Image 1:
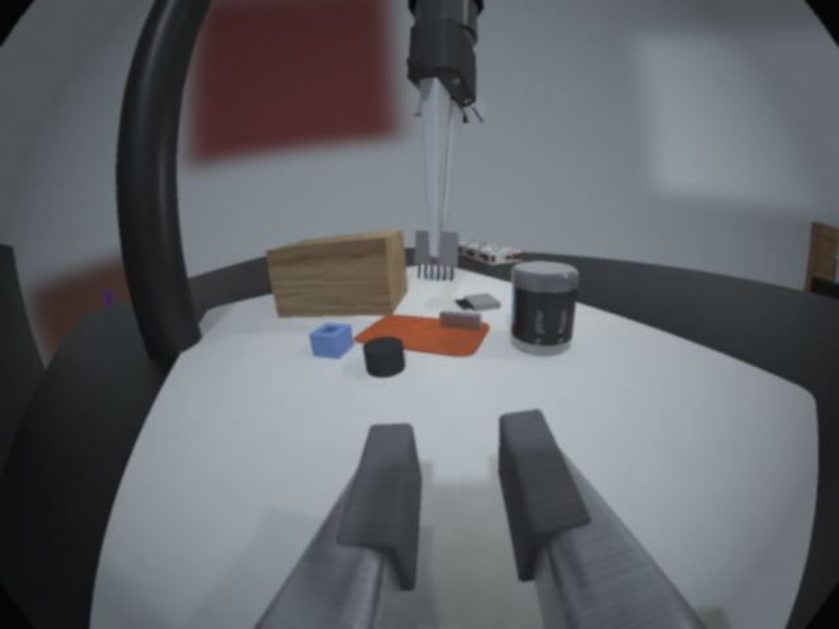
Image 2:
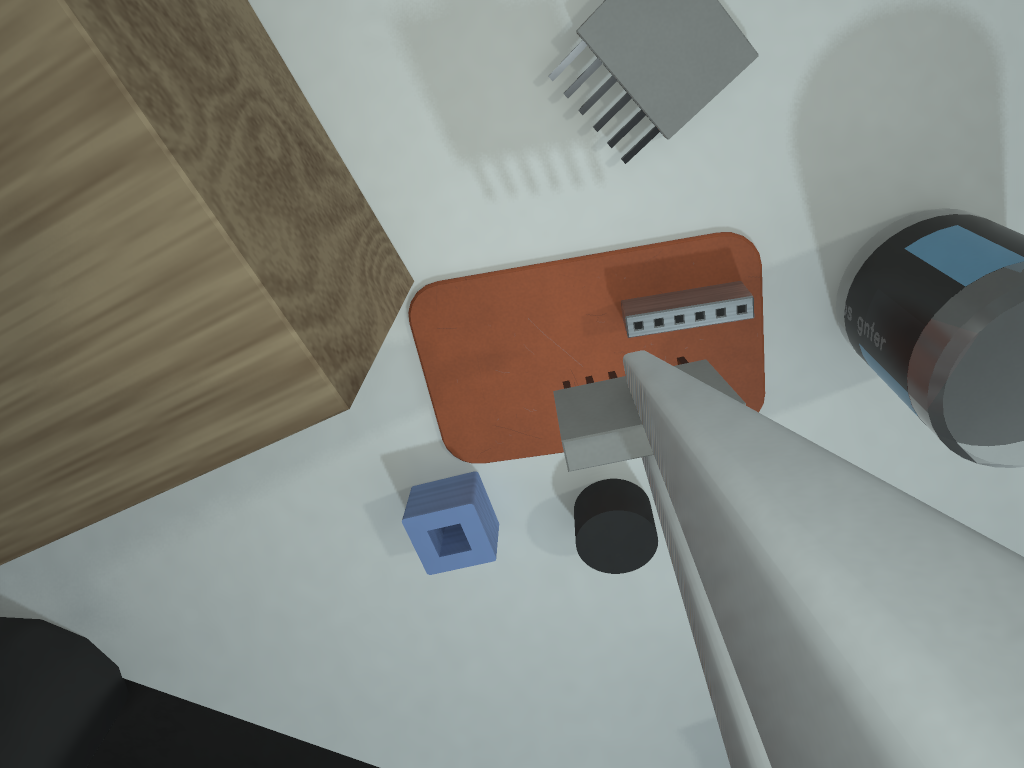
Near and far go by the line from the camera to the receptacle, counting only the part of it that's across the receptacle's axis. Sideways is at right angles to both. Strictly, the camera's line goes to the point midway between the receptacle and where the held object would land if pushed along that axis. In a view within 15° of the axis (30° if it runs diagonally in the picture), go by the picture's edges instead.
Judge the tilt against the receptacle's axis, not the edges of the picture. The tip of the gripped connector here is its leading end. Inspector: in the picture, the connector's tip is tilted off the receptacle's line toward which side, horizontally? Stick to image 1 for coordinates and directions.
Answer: Left
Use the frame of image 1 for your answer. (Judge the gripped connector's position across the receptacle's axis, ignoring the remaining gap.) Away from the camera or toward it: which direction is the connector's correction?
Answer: Toward the camera.
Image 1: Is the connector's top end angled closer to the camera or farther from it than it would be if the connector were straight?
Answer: It's angled farther from the camera.
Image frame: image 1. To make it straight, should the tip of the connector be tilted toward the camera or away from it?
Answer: The tip should be tilted 6° away from the camera.
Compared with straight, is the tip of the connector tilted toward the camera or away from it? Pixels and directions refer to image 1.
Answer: The tip is tilted 6° toward the camera.
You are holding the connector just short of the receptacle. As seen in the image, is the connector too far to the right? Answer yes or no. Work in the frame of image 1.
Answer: No
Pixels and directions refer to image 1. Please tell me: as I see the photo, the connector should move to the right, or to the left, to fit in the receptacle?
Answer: To the right
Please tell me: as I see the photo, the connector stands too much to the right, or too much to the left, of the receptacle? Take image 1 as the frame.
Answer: Too much to the left
